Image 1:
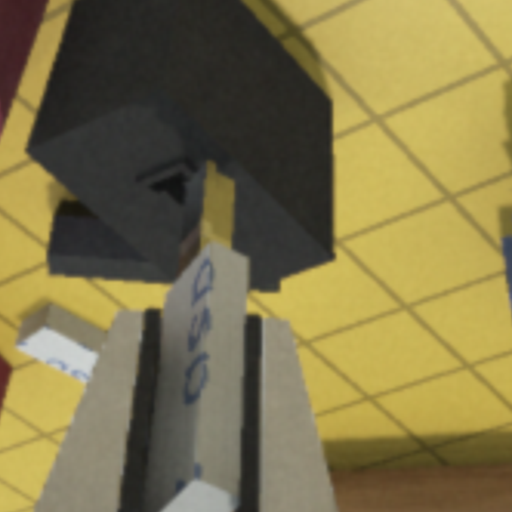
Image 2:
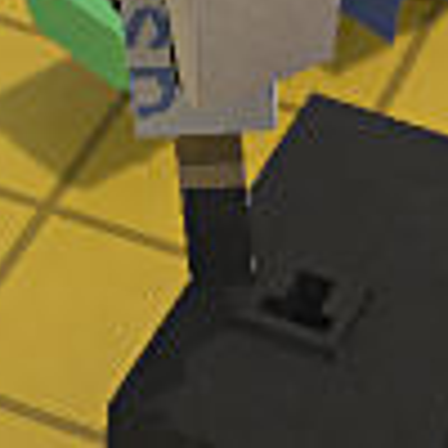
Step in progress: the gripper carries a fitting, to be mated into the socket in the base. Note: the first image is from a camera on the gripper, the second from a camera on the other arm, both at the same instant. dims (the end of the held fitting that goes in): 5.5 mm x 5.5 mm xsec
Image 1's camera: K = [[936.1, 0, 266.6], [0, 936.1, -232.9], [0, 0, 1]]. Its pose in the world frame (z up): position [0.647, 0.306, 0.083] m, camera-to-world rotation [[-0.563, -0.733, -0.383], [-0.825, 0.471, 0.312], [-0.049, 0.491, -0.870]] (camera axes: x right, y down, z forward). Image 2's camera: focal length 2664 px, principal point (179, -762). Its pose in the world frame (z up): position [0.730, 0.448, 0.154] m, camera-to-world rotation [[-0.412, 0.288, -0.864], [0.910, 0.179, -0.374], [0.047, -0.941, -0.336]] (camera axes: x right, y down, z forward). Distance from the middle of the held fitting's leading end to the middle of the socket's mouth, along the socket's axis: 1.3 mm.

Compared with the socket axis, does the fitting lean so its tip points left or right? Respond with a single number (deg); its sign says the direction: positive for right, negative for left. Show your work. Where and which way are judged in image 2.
Tip at (223, 263)
10 mm back along its center line: (213, 169)
If it were straight, that would be at (230, 166)
The difference has a component of 16.2 px left
At about 11.97 px/mm, that's 16.2 / 11.97 = 1.4 mm
Its rear end leans asin(1.4 / 10) = 8° that way, so its tip points right
So: 8
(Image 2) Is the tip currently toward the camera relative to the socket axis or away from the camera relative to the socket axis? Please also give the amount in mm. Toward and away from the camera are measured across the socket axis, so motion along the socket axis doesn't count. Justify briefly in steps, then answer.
Image 2: tip at (223, 263), socket at (305, 298)
Image 1: tip at (213, 178), socket at (177, 190)
Let g be the gap along the axis, d the offset away from image 2's camera, and s the offset to the right in image 2
s ≈ -7.1 mm
In image 2 it looks 2.0 mm out along the axis: 0.75 g + 0.66 d + 0.01 s = 2.0
In image 1 it looks 4.9 mm across the axis (right is positive): 0.88 d - 0.47 s = 4.9
Solving: g = 1.2 mm, d = 1.8 mm
So: away, 1.8 mm
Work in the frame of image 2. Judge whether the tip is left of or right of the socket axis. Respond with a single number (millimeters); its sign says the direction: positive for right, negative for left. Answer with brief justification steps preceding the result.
Tip at (223, 263), socket at (305, 298)
Gap along the axis ≈ 1.3 mm
Pushed straight in, it lands at (223, 275)
Its miss has a component of 83.6 px left
Scale that way ≈ 11.83 px/mm
Offset = 83.6 / 11.83 = 7.1 mm
So: -7.1
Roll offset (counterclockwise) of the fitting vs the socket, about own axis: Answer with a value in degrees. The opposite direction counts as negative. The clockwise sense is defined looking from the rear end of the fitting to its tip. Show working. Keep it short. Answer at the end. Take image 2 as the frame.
Across its tip, its midline runs from (191, 265) to (255, 262)
Matched to the socket, that would run from (194, 256) to (253, 271)
So it's rolled about 23° counterclockwise
So: 23
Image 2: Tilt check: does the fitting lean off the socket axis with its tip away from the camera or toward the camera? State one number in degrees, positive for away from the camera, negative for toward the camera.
3
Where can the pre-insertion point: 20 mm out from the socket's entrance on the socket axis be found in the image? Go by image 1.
(157, 328)
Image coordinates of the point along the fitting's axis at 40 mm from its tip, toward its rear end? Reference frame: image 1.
(191, 480)
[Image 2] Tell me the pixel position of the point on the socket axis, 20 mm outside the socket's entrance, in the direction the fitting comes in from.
(320, 101)
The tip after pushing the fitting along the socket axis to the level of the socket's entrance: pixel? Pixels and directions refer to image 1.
(214, 171)
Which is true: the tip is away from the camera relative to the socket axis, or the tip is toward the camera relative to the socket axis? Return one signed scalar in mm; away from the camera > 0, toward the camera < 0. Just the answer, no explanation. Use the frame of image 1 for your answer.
-5.3
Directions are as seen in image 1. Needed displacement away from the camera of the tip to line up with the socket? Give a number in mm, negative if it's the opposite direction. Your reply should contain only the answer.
5.3
